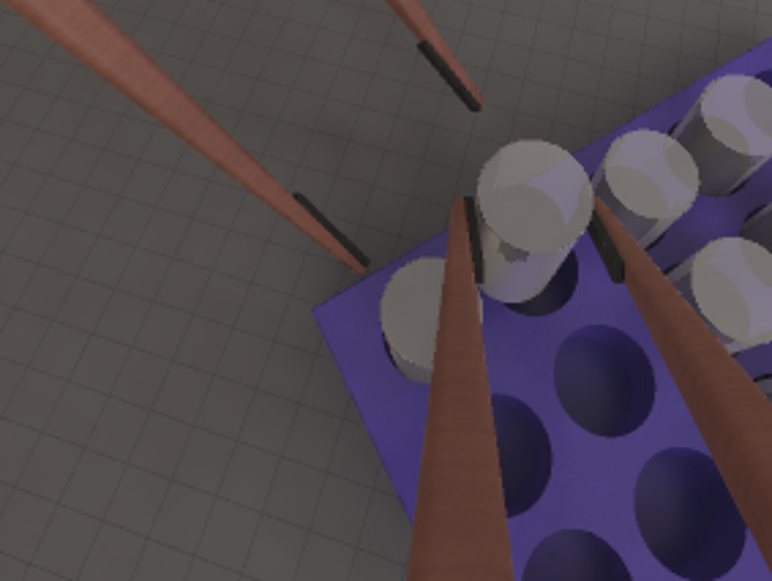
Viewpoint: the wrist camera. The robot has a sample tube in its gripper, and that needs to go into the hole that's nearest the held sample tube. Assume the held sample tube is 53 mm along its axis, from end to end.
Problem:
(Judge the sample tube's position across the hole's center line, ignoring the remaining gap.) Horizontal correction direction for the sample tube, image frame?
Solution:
right

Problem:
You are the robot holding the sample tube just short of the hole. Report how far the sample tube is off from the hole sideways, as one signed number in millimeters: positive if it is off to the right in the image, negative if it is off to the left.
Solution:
-6.6 mm
